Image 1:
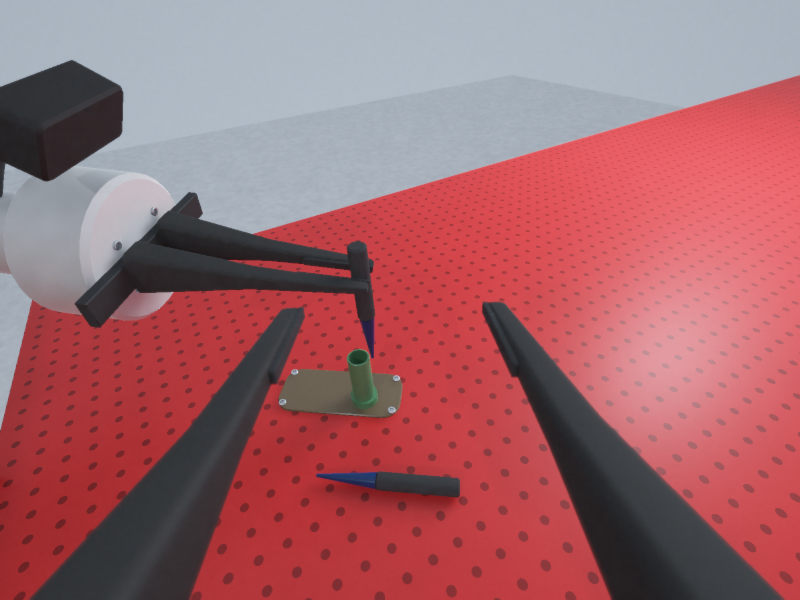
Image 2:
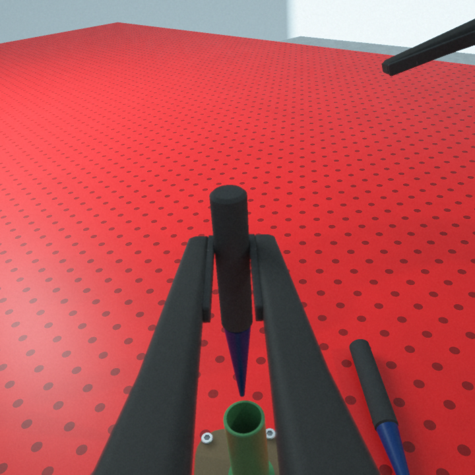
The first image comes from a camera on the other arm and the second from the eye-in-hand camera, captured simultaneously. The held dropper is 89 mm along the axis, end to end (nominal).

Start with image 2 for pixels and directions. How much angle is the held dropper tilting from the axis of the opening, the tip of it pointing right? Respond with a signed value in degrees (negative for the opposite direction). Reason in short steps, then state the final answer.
Tip at x=242, y=394
50 mm back along its center line: x=235, y=296
If it were straight, that would be at x=229, y=296
The difference has a component of 5.4 px right
At about 3.04 px/mm, that's 5.4 / 3.04 = 1.8 mm
Its tail end leans asin(1.8 / 50) = 2° that way, so its tip points left
So: -2
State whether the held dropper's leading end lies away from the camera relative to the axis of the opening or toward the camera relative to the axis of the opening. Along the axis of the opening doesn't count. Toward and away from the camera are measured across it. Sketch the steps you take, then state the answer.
Image 2: tip at x=242, y=394, opening at x=243, y=417
Image 1: tip at x=372, y=357, opening at x=358, y=357
Let g be the gap along the axis, d the offset away from image 2's camera, and s the offset to the right in image 2
s ≈ 0.4 mm
In image 2 it looks 8.2 mm out along the axis: 0.58 g + 0.82 d = 8.2
In image 1 it looks -1.8 mm out along the axis: 0.69 g - 0.17 d - 0.7 s = -1.8
Solving: g = 0.2 mm, d = 9.8 mm
So: away
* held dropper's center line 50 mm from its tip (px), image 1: x=364, y=301
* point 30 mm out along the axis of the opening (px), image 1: x=352, y=324
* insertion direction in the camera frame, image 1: [0.05, 0.77, 0.63]
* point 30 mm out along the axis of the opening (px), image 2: x=236, y=362
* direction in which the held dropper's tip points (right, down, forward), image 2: [0.05, 0.84, 0.54]
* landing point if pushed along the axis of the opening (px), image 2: x=242, y=395
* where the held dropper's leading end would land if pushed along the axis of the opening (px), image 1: x=372, y=357
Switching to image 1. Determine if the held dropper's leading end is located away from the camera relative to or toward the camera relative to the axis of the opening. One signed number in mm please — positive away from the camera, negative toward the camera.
-2.4
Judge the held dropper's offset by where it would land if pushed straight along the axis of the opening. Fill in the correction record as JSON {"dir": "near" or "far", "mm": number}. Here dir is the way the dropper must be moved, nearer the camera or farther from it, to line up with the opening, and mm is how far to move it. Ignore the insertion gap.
{"dir": "far", "mm": 2.4}
